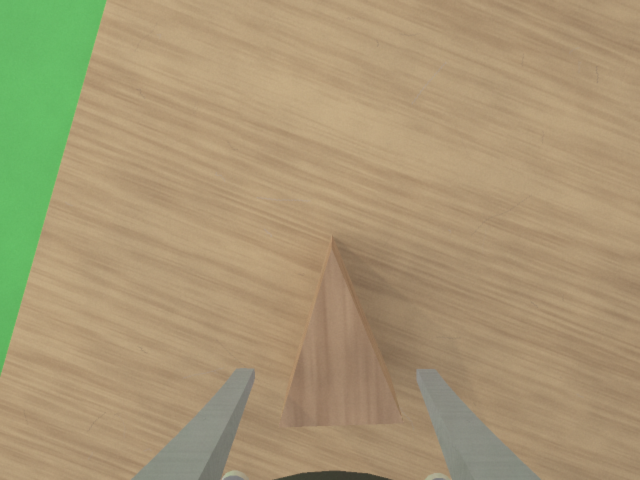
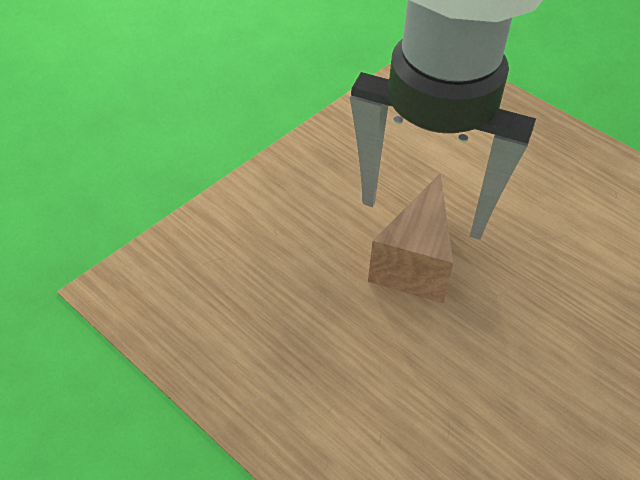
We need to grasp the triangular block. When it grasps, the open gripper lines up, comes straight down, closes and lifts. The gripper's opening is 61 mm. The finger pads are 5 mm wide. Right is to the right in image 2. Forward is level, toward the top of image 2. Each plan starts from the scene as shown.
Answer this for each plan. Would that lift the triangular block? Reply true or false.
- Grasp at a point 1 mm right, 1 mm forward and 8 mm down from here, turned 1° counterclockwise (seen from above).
true
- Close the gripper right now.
false
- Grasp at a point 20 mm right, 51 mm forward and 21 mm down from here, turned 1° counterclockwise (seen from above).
false
